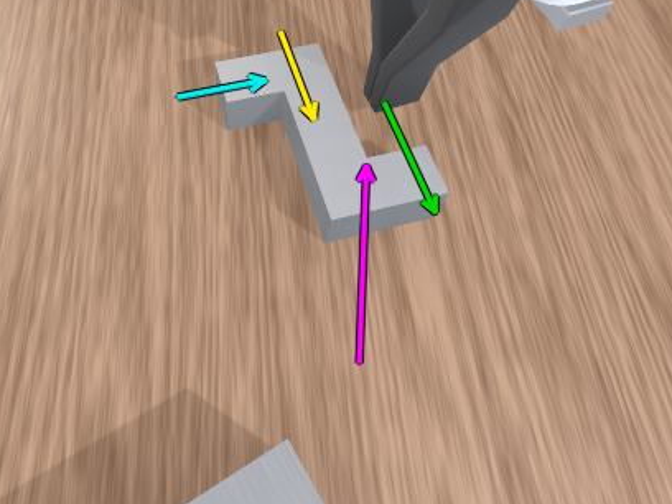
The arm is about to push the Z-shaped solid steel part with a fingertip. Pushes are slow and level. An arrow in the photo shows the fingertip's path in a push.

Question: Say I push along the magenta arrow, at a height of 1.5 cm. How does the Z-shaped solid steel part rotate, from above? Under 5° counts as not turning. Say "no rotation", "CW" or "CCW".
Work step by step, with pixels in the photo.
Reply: The push goes from [359, 362] to [366, 166].
In the photo, it goes mostly up.
The center of mass is at [321, 137]. Projected to the push's height, it's at [322, 130].
The push's line passes right of the center of mass.
Pushing up, right of the center of mass, turns it counterclockwise.
Answer: CCW
